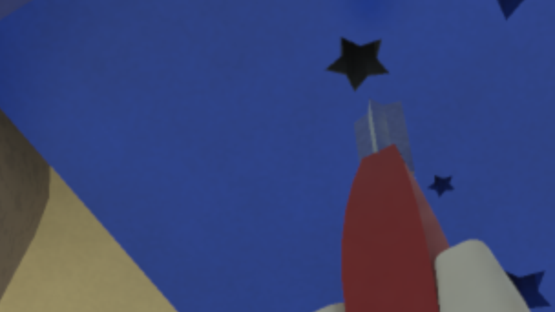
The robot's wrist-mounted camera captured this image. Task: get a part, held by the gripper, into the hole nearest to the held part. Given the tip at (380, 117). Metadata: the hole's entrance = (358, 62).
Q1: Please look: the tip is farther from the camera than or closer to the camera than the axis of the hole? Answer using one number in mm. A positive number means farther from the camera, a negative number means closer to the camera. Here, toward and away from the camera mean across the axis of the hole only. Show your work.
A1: Tip at (380, 117), hole at (358, 62)
Gap along the axis ≈ 10.6 mm
Pushed straight in, it lands at (374, 60)
Its miss has a component of 0.4 px closer to the camera
Scale that way ≈ 8.78 px/mm
Offset = 0.4 / 8.78 = 0.0 mm
Answer: 0.0
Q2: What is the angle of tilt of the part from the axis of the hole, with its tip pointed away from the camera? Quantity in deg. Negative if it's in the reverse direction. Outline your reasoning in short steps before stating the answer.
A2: Tip at (380, 117)
20 mm back along its center line: (401, 241)
If it were straight, that would be at (394, 247)
The difference has a component of 5.0 px closer to the camera
At about 9.57 px/mm, that's 5.0 / 9.57 = 0.5 mm
Its rear end leans asin(0.5 / 20) = 1° that way, so its tip points farther from the camera
Answer: 1
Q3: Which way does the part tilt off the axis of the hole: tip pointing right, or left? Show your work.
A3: Tip at (380, 117)
20 mm back along its center line: (401, 241)
If it were straight, that would be at (394, 247)
The difference has a component of 8.3 px right
At about 12.17 px/mm, that's 8.3 / 12.17 = 0.7 mm
Its rear end leans asin(0.7 / 20) = 2° that way, so its tip points left
Answer: left
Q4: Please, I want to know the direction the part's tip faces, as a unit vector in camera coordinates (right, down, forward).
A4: [0.00, -0.61, 0.79]
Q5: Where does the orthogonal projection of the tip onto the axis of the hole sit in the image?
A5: (363, 120)
